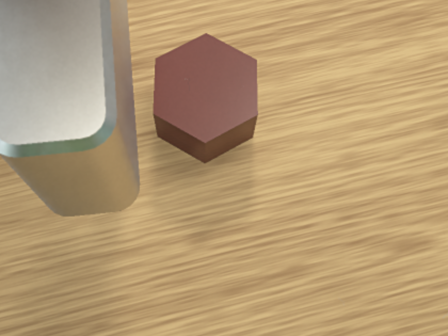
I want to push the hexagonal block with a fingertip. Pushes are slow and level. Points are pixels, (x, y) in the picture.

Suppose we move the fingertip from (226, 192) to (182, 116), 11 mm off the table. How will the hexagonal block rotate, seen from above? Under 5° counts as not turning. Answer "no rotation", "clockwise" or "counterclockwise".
clockwise
